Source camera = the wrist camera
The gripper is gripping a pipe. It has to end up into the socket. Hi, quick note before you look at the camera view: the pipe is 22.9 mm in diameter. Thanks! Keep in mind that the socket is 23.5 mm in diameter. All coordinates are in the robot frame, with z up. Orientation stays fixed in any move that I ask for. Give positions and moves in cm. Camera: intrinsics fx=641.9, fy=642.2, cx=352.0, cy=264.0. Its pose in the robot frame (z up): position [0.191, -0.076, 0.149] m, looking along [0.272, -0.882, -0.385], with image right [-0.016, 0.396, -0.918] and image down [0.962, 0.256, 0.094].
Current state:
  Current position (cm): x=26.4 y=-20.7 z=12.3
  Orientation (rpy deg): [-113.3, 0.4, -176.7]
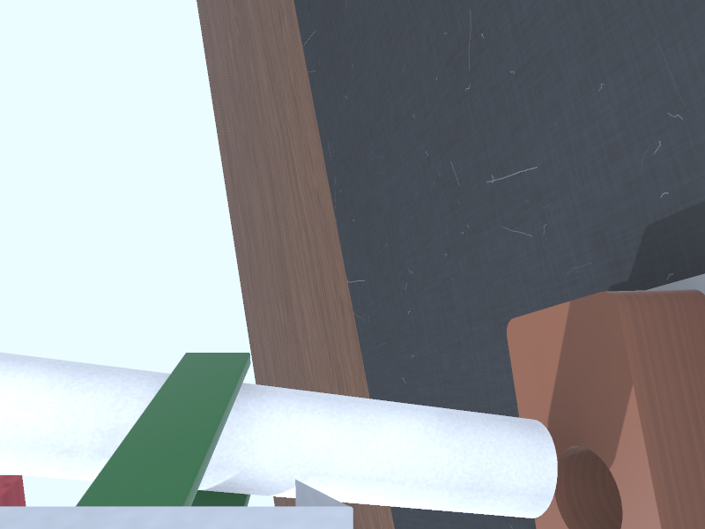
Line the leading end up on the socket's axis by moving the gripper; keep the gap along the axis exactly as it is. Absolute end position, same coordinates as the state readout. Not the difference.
x=26.9 y=-19.9 z=12.4
